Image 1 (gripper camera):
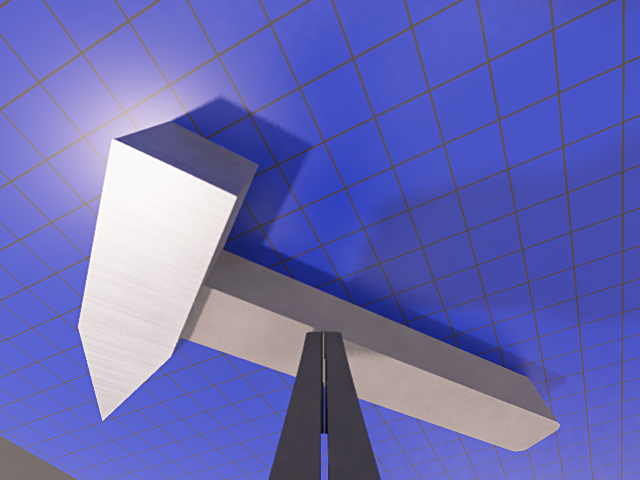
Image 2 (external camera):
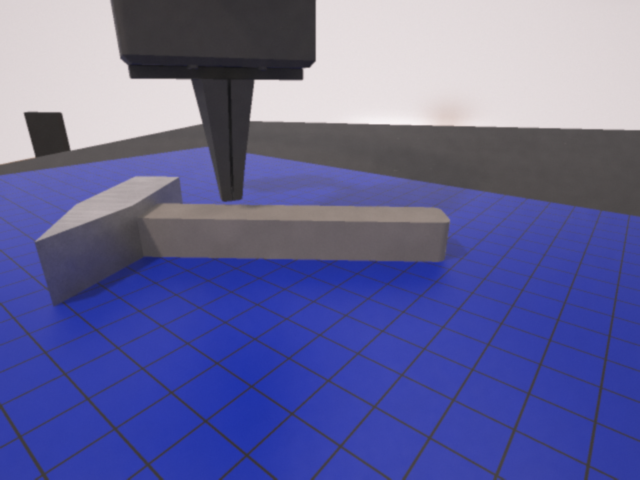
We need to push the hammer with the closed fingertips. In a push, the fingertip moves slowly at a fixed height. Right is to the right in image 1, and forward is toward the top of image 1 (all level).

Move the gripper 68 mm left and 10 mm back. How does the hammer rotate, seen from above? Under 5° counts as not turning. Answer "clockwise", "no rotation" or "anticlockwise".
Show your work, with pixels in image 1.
The push goes from [323, 335] to [138, 353].
In image 1, it goes mostly left.
The center of mass is at [184, 283]. Projected to the push's height, it's at [171, 302].
The push's line passes below the center of mass.
Pushing left, below the center of mass, turns it clockwise.
Answer: clockwise
